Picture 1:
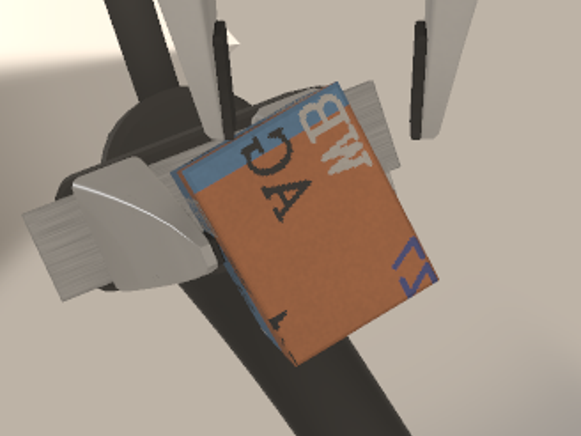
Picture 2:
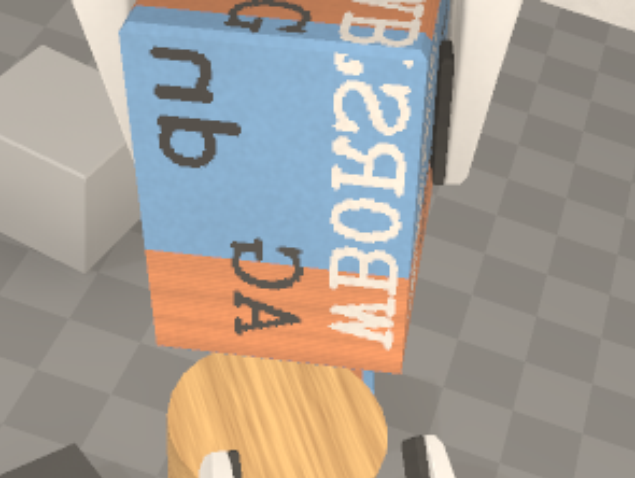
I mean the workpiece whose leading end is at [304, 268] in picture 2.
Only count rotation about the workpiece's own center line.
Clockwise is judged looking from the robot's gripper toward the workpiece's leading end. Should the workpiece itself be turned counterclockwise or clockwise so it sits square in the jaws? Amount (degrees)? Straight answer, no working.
9 deg counterclockwise
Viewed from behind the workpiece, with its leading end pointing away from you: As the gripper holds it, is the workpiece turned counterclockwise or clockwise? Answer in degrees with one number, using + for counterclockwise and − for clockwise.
-9
